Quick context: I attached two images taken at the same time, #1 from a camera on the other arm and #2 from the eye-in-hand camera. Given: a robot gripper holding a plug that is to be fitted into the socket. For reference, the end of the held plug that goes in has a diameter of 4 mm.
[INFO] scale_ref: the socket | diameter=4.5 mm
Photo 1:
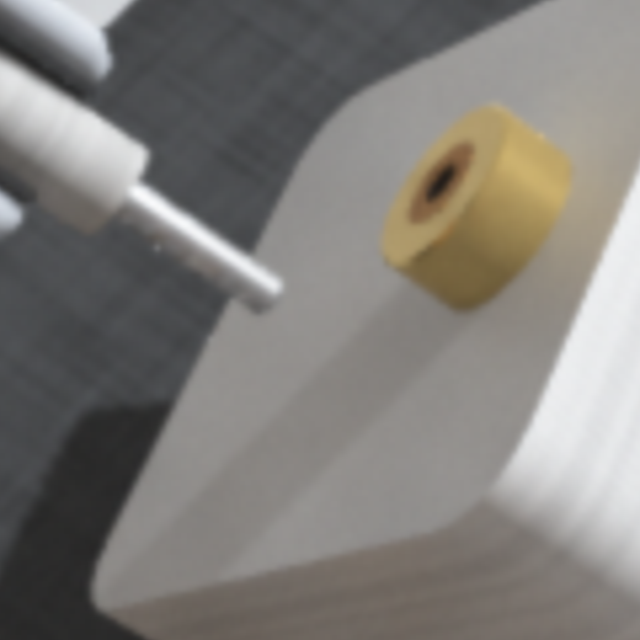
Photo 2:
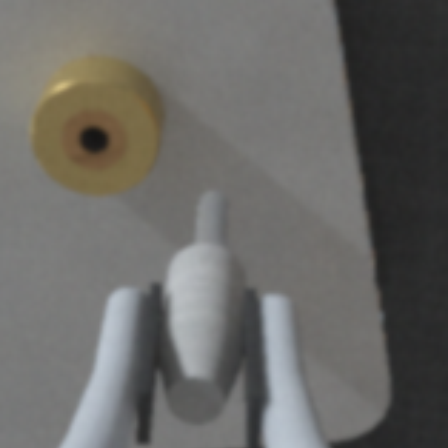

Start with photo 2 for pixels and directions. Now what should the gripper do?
Shift the plug 17.7 mm left and 2.1 mm towards the camera. Then guide it straight in.

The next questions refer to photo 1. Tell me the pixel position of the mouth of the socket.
(441,183)

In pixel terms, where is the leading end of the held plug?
(273,299)

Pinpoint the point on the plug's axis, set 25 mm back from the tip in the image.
(50,148)

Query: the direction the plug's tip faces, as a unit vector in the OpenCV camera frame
[0.73, 0.55, 0.41]

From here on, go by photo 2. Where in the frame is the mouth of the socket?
(94,139)

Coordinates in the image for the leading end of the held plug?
(214,201)

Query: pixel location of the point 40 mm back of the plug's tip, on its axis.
(196,395)

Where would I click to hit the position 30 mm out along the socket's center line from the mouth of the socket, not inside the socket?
(59,255)

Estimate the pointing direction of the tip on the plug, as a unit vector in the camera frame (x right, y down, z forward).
[0.12, -0.37, 0.92]

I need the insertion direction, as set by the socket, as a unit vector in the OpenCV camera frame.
[0.12, -0.36, 0.93]

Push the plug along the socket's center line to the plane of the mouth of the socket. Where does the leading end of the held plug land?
(216,177)

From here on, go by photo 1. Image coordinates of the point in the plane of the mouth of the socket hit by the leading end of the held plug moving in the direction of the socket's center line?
(331,338)
